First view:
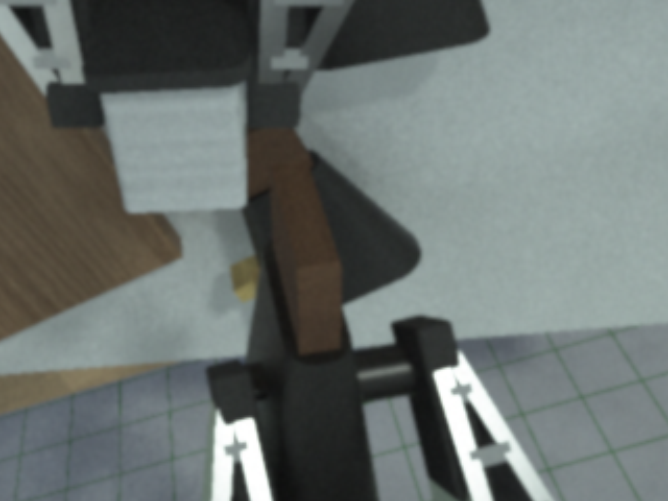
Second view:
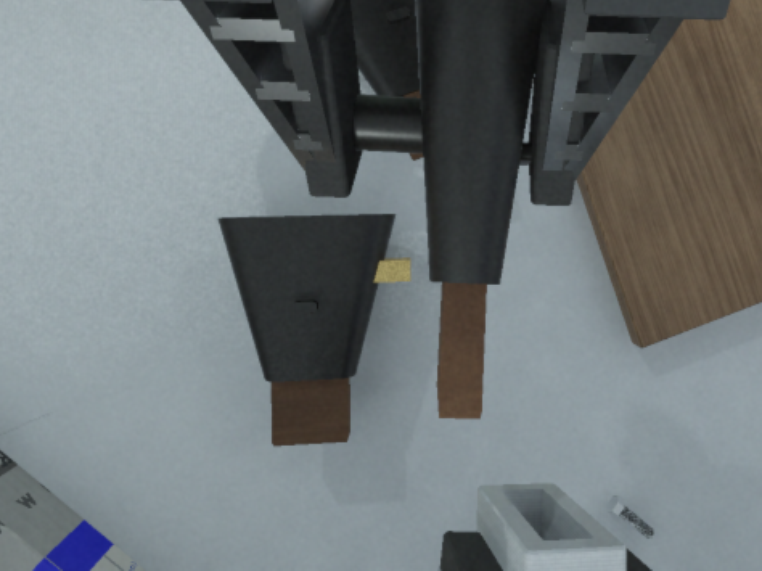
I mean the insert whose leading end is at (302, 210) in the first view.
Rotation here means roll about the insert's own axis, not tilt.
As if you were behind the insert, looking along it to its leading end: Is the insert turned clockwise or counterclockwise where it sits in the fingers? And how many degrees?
5° counterclockwise
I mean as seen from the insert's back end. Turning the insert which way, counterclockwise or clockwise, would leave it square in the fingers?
clockwise
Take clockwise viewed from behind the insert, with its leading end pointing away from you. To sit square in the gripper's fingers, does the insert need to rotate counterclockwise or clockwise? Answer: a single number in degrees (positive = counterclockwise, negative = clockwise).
-5
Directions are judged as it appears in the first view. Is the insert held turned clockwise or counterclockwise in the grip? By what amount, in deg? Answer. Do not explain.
5° clockwise
